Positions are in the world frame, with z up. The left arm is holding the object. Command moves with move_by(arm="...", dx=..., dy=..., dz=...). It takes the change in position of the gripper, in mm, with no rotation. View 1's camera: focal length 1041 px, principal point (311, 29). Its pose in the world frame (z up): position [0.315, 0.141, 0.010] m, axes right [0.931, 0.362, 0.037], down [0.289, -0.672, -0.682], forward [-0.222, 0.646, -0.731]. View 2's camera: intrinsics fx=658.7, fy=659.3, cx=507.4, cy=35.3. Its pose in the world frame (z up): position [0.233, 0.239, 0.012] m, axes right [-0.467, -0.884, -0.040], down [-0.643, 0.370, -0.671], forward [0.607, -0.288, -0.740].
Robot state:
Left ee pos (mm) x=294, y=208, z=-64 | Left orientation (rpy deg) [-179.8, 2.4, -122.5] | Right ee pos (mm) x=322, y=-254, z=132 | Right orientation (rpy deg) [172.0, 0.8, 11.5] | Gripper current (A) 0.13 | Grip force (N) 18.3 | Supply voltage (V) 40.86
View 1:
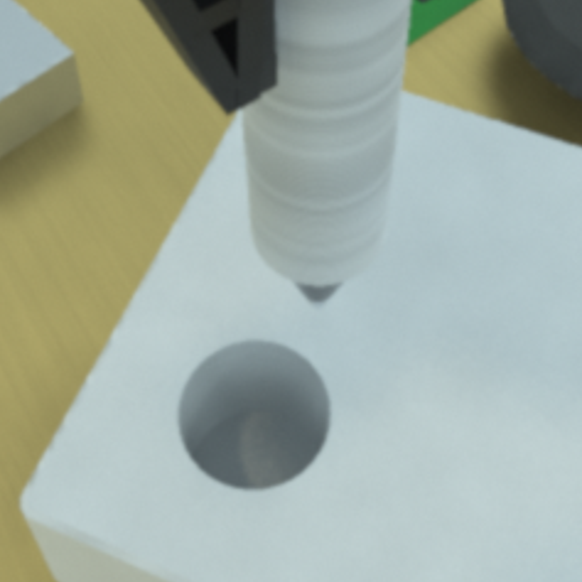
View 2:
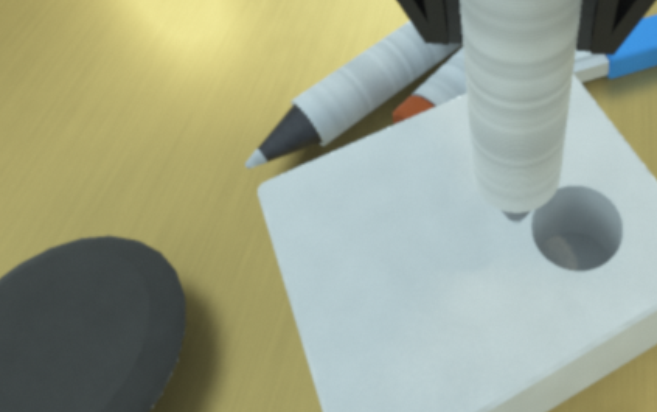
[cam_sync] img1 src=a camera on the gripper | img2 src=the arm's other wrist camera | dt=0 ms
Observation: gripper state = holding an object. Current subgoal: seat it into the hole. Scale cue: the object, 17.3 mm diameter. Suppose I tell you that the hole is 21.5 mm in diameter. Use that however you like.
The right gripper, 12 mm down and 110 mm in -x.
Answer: move_by(arm="right", dx=-110, dy=0, dz=-12)
